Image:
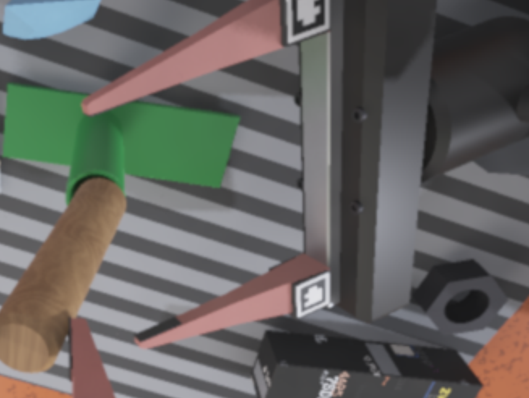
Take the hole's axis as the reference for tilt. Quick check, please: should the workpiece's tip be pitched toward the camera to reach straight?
No

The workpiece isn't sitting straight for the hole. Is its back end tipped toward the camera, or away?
Away

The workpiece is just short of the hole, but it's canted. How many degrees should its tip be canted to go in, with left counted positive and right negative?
+12°

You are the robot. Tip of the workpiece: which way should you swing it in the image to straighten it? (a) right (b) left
b

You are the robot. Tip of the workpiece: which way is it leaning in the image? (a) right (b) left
a

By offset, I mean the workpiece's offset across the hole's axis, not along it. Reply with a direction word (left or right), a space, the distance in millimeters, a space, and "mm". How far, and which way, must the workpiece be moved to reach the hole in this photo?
left 2.4 mm

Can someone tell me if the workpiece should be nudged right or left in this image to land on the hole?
It should be nudged left.

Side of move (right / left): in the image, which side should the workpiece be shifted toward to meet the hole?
Left
